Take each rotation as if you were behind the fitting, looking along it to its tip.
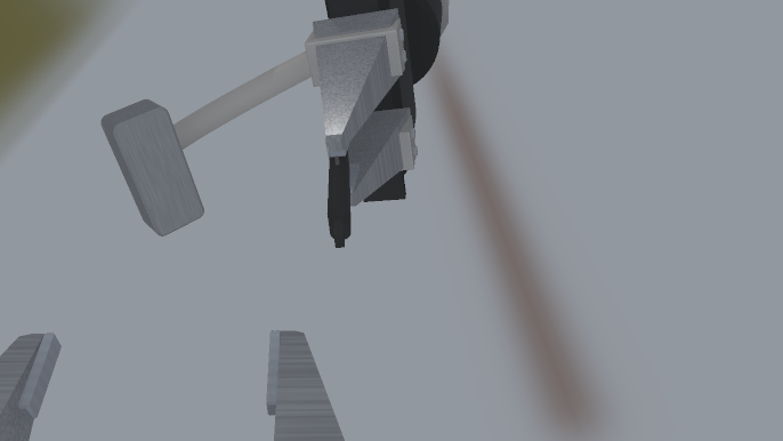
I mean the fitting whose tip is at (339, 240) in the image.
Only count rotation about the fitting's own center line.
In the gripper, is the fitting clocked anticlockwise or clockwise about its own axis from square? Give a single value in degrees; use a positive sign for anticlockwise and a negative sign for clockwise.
4
